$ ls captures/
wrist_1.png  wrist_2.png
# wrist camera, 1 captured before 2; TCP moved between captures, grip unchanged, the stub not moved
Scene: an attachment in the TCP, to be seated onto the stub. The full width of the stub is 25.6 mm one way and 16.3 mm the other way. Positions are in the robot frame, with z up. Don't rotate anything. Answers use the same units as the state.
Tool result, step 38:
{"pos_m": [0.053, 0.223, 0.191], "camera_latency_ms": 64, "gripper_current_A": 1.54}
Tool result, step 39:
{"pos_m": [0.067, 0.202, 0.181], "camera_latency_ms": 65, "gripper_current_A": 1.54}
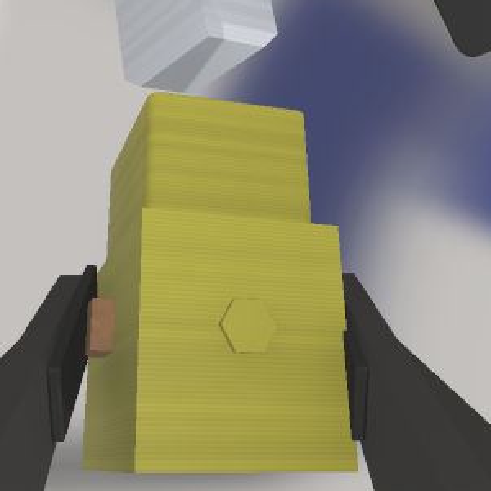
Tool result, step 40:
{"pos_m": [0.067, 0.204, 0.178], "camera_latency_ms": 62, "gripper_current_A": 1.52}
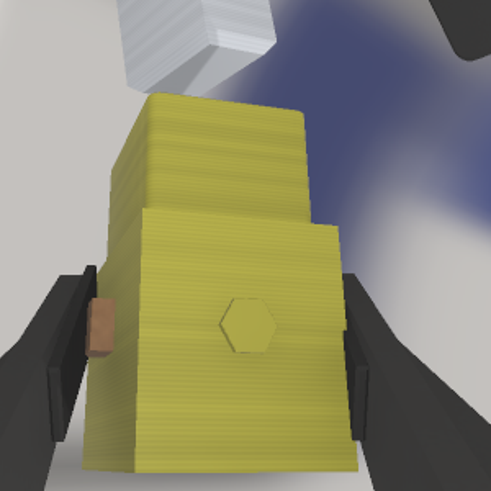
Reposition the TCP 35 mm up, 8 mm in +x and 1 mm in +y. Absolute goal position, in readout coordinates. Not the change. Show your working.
Now at [0.067, 0.204, 0.178]
Move by [0.008, 0.001, 0.035]
x: 0.067 + 0.008 = 0.075
y: 0.204 + 0.001 = 0.205
z: 0.178 + 0.035 = 0.213
Answer: [0.075, 0.205, 0.213]
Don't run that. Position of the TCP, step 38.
[0.053, 0.223, 0.191]
